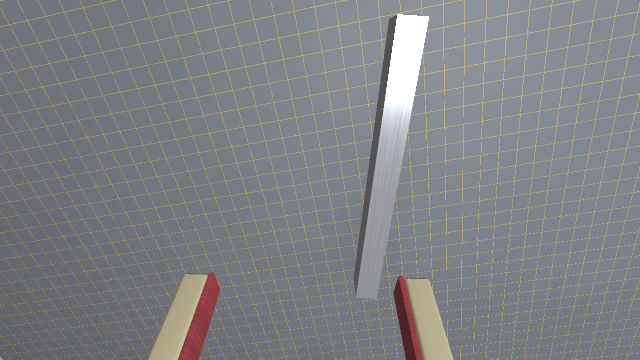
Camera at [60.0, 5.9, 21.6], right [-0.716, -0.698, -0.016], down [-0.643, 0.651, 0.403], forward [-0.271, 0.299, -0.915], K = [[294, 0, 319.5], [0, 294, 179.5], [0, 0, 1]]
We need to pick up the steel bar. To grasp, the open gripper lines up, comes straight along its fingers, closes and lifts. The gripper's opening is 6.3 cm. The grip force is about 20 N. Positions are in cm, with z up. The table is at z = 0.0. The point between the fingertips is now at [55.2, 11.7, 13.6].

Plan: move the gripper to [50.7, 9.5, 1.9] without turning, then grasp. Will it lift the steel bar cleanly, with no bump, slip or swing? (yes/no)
yes

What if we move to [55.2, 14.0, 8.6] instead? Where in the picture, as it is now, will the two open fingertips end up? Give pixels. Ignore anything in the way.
[222, 238] and [341, 240]

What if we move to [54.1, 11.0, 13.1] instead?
[257, 276] and [426, 280]

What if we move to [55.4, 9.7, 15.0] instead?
[236, 274] and [454, 278]

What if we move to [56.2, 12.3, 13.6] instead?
[185, 275] and [364, 278]

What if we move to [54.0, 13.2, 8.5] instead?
[249, 241] and [366, 243]
